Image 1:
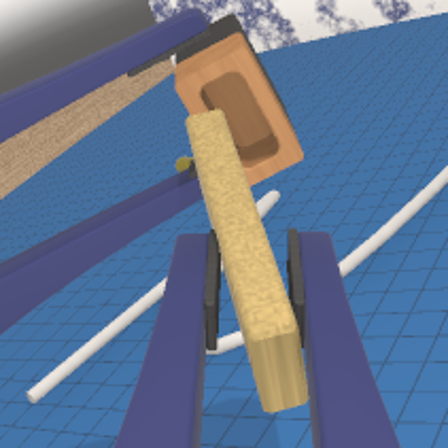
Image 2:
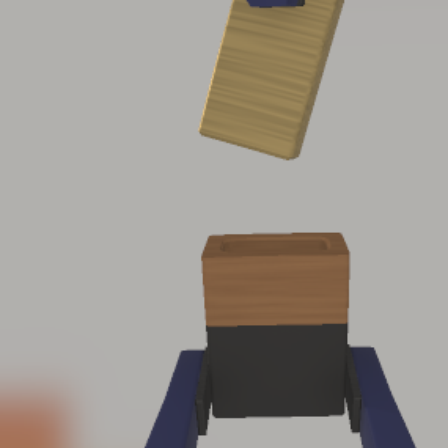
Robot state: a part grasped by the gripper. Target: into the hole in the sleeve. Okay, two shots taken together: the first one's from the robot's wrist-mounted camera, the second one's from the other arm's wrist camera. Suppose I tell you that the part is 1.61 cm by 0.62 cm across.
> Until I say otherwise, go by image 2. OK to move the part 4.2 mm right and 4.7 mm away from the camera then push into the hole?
Not yet. Swing the part's tail end 16° left, pivoting on its tip. Turn it 17° counterclockwise, as seen from its tail end. Then make that move, and push it straight in.

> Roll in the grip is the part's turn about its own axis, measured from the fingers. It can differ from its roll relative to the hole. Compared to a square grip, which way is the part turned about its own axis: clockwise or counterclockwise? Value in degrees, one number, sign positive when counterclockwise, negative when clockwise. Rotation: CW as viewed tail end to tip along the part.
7
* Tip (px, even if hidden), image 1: x=211, y=150
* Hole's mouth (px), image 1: x=240, y=121
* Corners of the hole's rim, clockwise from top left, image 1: x=196, y=91, x=237, y=69, x=283, y=152, x=243, y=172
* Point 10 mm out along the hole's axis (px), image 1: x=244, y=140
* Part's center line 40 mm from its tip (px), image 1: x=267, y=329
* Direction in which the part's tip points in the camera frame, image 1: [-0.20, -0.67, 0.71]
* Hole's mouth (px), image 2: x=275, y=243
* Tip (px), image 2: x=247, y=146
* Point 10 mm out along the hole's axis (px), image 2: x=274, y=187
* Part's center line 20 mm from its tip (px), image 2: x=280, y=27
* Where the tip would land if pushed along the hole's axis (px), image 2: x=251, y=251
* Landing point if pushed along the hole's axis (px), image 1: x=207, y=115
